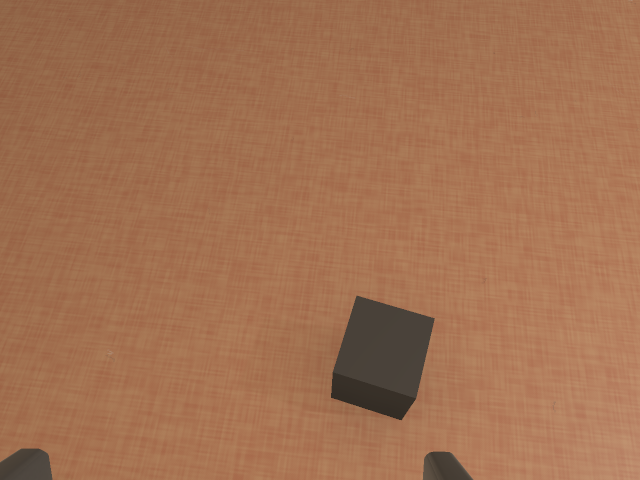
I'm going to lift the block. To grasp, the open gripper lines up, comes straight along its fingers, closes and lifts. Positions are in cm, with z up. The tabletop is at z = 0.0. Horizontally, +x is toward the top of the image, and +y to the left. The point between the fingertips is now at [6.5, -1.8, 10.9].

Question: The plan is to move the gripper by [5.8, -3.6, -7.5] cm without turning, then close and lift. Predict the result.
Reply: It's held firmly, and lifts cleanly.

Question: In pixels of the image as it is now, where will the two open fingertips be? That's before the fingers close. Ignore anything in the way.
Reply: [270, 327] and [473, 328]

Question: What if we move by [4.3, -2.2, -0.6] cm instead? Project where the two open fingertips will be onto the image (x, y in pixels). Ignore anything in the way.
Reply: [188, 288] and [491, 290]

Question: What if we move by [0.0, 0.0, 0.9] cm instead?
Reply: [31, 466] and [432, 469]
